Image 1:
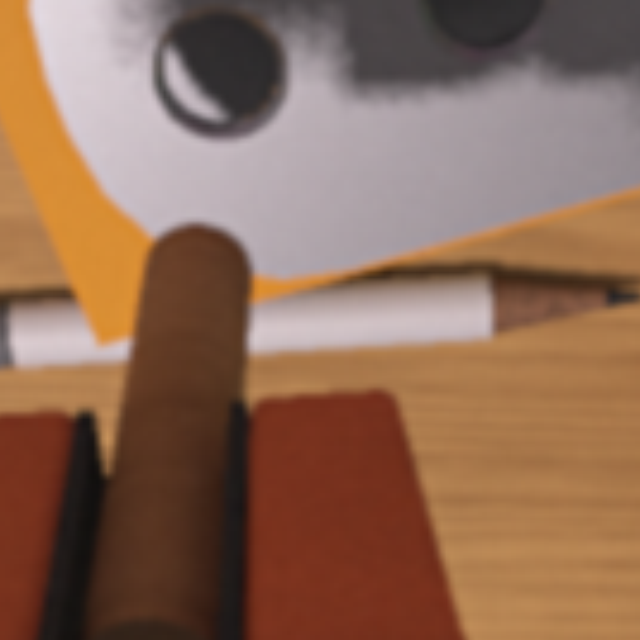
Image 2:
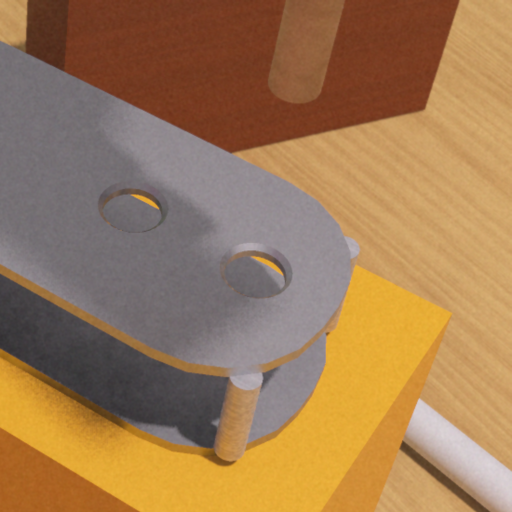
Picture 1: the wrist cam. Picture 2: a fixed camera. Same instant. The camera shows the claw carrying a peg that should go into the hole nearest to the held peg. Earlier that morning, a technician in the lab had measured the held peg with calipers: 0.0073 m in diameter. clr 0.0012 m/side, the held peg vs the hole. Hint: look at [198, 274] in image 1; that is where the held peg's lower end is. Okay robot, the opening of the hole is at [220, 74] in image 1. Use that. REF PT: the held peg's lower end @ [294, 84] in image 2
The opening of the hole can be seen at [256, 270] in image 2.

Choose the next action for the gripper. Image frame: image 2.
It's lined up and straight, so slide it straight in.

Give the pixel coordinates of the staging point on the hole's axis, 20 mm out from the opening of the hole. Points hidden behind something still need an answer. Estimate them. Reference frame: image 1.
[212, 169]

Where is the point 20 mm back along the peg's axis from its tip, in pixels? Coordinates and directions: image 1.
[180, 427]

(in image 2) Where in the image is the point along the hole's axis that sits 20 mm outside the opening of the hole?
[275, 181]

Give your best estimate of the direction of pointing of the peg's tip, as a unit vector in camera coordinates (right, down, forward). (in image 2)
[-0.05, 0.65, 0.76]

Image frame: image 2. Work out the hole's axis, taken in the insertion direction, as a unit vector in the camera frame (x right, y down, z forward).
[-0.03, 0.65, 0.76]

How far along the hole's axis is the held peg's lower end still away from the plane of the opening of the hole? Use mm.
39.7 mm

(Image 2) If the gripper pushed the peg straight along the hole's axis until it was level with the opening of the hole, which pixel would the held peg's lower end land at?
[252, 273]

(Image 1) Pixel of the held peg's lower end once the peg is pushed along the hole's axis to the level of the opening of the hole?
[218, 63]
